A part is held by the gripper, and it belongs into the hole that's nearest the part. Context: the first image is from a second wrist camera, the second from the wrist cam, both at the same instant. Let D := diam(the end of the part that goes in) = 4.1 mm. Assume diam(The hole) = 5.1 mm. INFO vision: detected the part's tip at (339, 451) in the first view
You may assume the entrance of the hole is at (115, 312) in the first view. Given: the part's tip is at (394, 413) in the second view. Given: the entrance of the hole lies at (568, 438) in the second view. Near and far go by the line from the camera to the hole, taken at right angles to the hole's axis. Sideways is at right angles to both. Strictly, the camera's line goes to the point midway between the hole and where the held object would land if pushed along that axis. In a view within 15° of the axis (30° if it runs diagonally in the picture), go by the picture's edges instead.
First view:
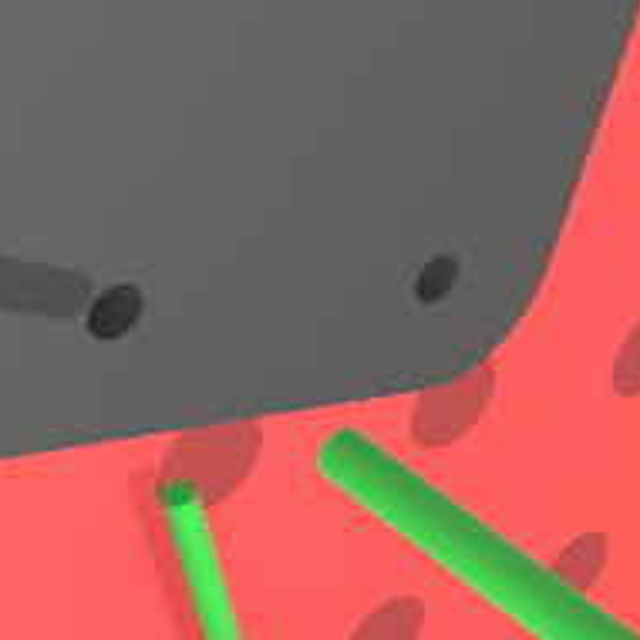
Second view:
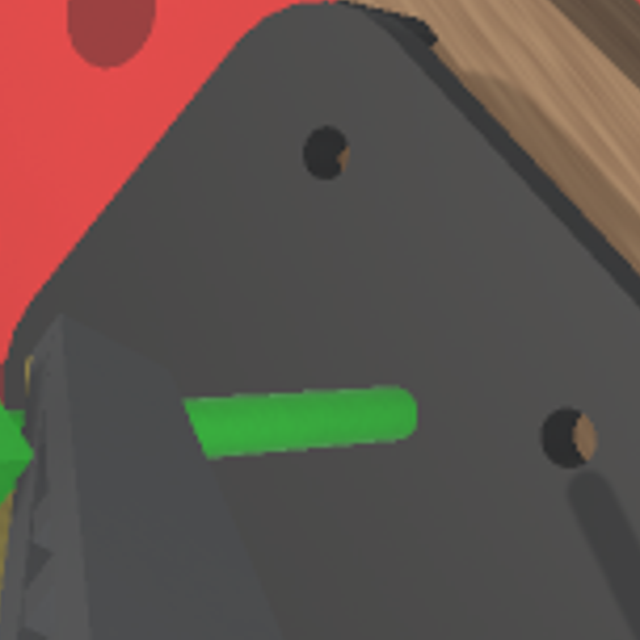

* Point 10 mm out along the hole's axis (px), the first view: (193, 375)
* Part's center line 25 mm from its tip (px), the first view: (575, 626)
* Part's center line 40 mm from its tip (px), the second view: (40, 440)
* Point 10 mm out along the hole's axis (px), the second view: (510, 441)
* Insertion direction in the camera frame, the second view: [0.66, 0.09, 0.75]
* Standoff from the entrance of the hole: 22.9 mm
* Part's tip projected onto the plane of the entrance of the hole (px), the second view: (537, 408)
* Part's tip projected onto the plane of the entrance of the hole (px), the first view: (155, 304)
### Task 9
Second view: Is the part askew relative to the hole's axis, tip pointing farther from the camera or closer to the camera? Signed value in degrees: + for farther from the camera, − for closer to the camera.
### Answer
-2
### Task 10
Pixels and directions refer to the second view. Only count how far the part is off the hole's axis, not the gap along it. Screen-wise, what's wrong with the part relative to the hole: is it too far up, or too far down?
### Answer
It's too far up on the screen.
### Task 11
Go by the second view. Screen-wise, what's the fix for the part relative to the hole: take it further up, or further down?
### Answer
Take it further down on the screen.
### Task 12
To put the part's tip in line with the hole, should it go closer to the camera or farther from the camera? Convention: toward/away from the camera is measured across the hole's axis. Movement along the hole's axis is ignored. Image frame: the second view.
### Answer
Closer
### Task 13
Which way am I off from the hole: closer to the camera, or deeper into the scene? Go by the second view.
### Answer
Deeper into the scene.
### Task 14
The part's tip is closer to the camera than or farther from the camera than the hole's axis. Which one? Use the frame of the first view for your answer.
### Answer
Farther
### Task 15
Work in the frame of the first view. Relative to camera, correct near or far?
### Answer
Near
